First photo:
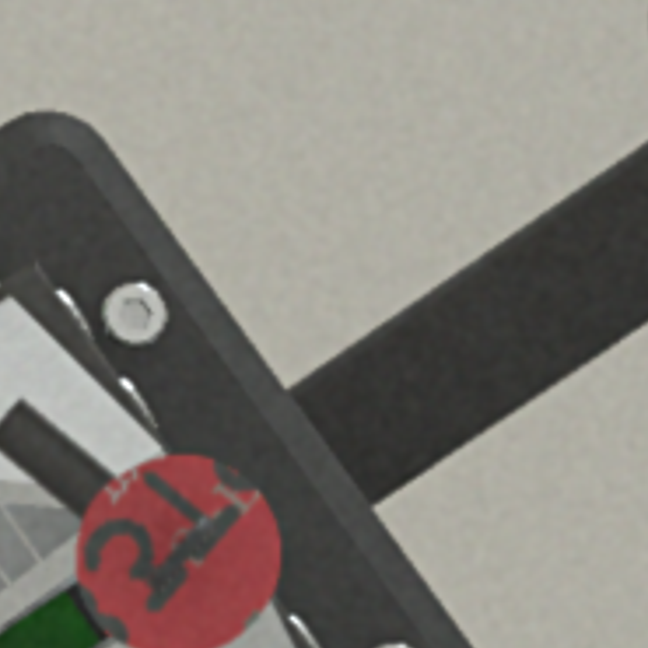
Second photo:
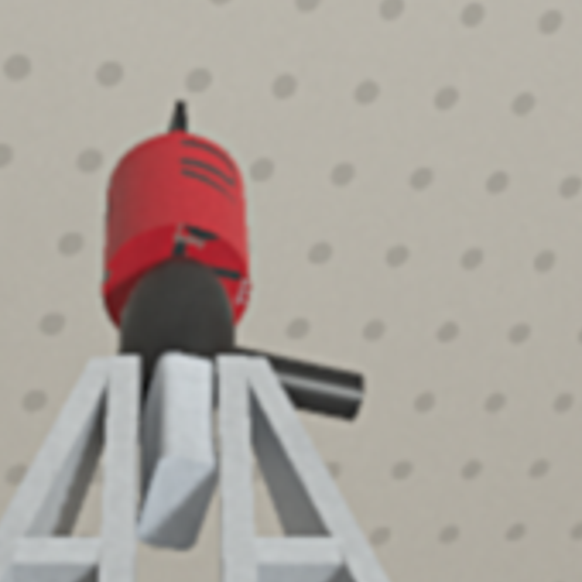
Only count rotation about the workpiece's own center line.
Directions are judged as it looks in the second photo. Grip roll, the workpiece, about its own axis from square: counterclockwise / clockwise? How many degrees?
15° clockwise

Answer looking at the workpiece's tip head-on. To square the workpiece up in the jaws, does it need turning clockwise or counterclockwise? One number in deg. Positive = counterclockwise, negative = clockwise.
-15
